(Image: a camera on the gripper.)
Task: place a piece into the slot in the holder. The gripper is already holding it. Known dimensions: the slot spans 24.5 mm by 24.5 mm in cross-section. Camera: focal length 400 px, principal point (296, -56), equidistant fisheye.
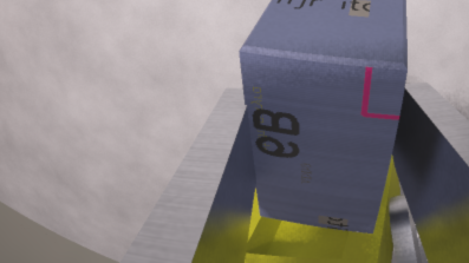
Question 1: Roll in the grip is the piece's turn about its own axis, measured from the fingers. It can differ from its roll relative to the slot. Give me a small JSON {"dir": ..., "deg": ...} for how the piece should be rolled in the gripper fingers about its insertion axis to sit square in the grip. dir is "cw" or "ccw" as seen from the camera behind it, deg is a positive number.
{"dir": "ccw", "deg": 13}
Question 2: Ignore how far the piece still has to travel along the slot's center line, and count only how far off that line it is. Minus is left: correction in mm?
-8 mm
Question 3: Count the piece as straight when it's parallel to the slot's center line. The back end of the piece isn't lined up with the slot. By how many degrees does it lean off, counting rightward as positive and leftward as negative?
+12°
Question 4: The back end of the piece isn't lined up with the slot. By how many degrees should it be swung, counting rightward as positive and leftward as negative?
-12°
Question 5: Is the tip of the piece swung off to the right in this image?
No.
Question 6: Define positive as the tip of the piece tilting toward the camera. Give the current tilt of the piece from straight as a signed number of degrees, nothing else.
-16
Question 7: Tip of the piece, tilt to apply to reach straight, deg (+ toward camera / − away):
16°
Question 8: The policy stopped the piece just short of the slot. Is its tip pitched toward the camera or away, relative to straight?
Its tip is pitched away from the camera.
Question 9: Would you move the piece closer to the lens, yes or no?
No
